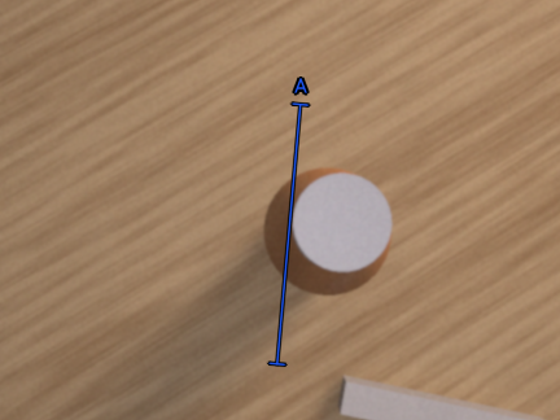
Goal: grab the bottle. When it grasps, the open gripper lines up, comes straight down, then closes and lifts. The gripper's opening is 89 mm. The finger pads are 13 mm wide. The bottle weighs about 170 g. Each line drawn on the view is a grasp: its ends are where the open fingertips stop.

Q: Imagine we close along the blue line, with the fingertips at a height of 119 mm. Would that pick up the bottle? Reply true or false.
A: false
